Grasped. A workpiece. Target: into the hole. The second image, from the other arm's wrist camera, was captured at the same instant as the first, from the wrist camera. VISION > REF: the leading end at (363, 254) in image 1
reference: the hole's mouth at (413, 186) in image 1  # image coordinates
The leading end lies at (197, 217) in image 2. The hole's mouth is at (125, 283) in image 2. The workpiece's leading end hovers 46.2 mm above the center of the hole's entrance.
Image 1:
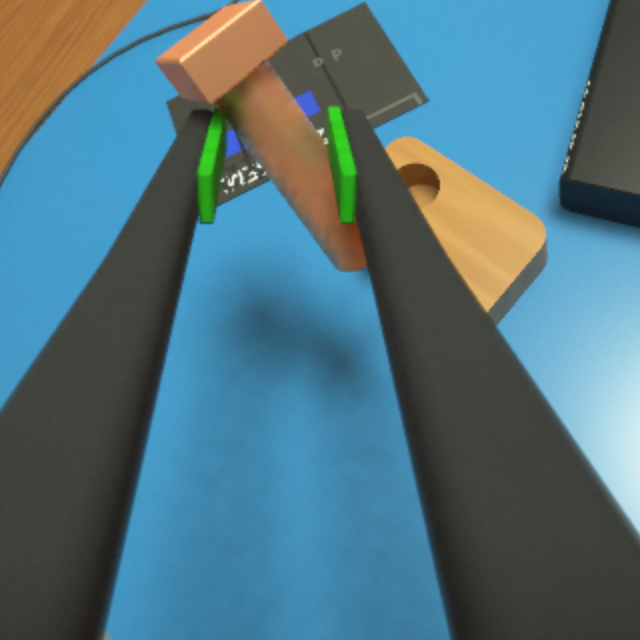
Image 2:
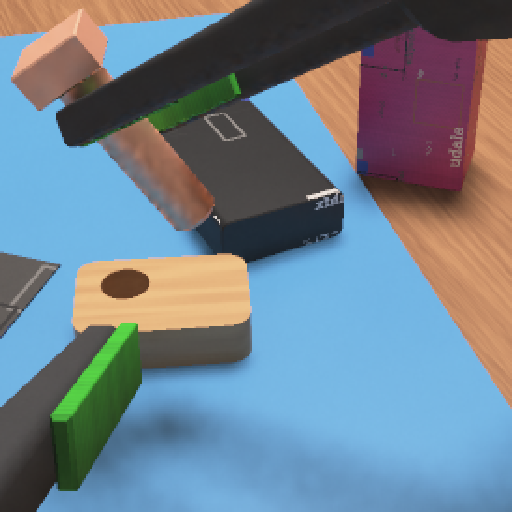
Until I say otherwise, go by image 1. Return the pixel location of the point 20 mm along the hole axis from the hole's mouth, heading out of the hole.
(400, 151)

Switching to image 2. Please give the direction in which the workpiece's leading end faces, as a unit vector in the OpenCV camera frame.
[0.52, 0.67, 0.53]

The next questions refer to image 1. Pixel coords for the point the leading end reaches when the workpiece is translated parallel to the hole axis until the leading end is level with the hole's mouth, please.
(403, 324)

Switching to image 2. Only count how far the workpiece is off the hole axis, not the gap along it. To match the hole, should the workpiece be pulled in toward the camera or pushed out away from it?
Pushed out

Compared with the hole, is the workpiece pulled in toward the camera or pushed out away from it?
Pulled in

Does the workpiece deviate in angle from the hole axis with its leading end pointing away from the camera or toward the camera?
Toward

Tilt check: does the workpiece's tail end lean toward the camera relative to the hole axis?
No

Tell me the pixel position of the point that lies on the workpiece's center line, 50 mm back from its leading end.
(72, 72)

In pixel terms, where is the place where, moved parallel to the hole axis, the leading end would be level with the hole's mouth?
(206, 346)

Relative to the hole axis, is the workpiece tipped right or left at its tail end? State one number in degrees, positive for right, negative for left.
-34

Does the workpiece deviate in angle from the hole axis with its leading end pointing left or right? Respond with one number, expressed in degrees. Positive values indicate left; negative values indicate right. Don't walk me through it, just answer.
-34
